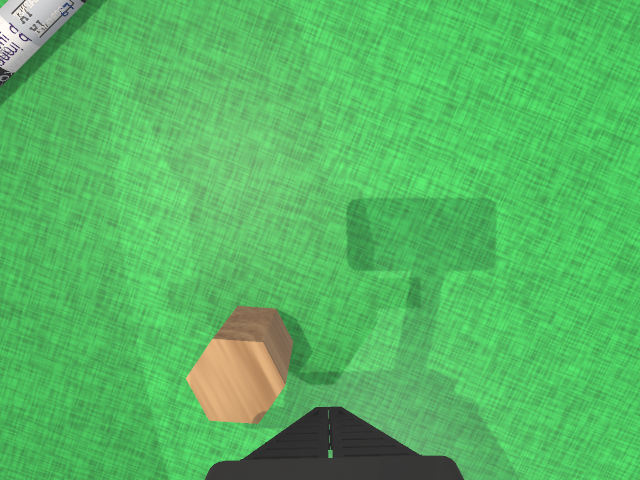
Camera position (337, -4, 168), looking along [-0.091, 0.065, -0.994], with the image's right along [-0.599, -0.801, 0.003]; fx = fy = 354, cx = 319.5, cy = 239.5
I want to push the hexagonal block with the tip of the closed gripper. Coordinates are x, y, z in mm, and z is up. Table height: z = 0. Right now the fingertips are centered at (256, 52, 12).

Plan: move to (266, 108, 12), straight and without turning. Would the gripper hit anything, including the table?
No
